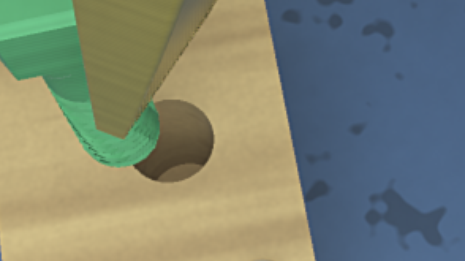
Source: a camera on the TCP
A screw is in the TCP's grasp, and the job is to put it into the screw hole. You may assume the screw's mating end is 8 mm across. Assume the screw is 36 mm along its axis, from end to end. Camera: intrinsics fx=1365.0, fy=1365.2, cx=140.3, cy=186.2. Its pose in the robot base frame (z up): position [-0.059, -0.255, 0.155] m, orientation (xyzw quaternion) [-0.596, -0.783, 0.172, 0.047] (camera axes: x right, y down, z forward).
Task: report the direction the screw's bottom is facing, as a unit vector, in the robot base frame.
[-0.01, 0.03, -1.00]

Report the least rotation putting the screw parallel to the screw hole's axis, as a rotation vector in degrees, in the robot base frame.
[-2, -1, 0]

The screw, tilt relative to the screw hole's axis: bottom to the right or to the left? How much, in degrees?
2° right

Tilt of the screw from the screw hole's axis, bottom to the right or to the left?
right

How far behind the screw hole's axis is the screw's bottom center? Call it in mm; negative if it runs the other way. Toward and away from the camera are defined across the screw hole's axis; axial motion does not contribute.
-1.3

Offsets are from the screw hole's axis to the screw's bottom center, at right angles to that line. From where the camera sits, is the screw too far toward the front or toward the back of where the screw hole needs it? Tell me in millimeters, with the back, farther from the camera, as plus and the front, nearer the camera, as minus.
-1.3 mm

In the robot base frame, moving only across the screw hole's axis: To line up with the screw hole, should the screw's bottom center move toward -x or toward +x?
-x

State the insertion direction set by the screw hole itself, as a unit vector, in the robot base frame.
[0.00, 0.00, -1.00]
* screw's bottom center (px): [120, 130]
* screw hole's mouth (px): [169, 140]
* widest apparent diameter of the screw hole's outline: 89 px
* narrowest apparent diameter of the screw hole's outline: 82 px
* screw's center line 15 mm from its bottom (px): [89, 67]
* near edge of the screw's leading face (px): [133, 165]
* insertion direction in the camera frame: [0.13, 0.32, 0.94]
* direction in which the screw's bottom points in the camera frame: [0.17, 0.32, 0.93]
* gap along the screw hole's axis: 10.0 mm
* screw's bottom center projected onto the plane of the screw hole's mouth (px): [134, 165]
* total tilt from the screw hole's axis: 2°
